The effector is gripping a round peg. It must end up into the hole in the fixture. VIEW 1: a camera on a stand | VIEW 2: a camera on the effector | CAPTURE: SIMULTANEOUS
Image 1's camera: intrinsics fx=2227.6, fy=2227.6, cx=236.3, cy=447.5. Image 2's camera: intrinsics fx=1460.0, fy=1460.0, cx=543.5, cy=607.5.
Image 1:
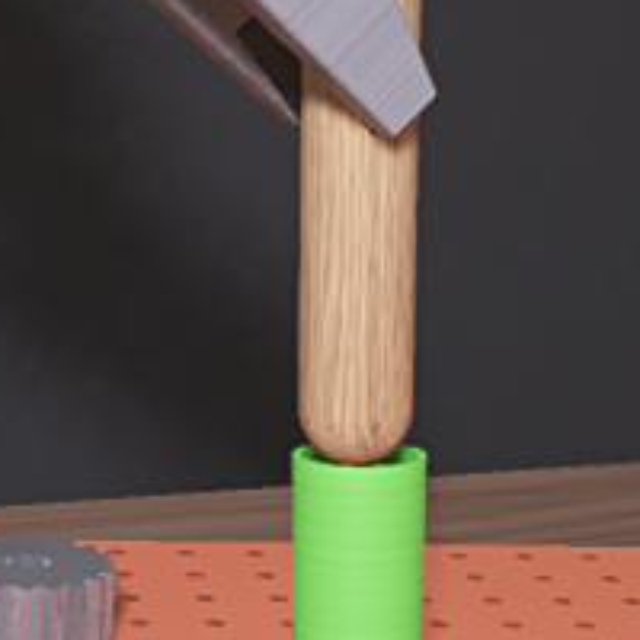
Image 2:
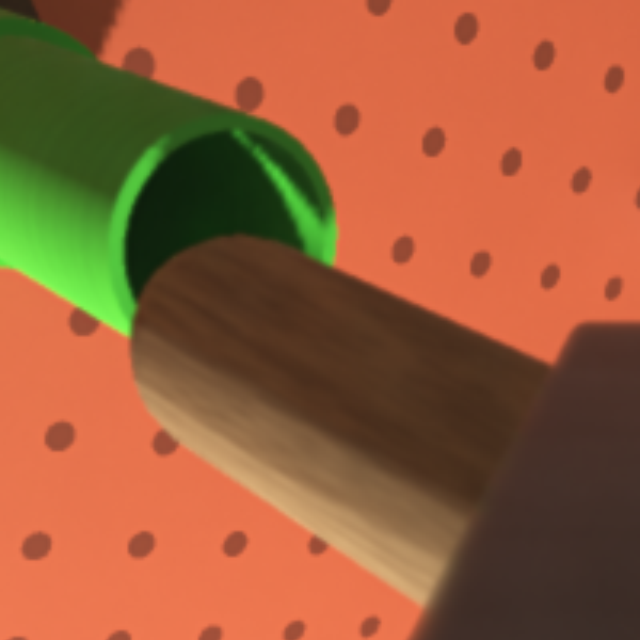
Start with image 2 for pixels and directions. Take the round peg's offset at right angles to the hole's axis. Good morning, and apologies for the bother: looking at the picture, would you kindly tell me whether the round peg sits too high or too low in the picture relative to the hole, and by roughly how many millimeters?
Too low, by 8.4 mm
